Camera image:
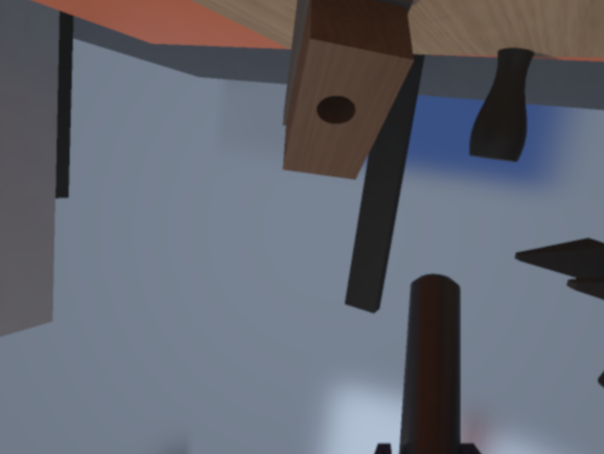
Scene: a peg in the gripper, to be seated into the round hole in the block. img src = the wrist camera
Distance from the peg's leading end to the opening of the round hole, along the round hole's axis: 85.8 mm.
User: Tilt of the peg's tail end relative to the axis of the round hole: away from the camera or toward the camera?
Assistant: Toward
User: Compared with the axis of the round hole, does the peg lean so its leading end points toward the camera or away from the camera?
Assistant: Away
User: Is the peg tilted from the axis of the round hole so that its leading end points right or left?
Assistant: Right
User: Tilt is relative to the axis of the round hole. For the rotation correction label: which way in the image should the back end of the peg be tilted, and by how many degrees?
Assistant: Right, 9°
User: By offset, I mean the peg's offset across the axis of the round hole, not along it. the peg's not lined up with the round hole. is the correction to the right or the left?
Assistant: to the left
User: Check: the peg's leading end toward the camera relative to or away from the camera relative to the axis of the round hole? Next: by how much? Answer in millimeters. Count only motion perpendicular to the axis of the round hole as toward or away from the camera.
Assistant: 13 mm toward
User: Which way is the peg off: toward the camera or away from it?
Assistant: Toward the camera, 13 mm.
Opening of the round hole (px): (336, 110)
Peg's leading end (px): (435, 281)
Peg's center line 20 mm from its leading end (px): (433, 348)
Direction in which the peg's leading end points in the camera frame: [0.16, -0.84, 0.52]
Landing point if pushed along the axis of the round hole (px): (409, 78)
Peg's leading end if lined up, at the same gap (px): (337, 300)
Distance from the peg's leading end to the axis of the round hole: 34 mm
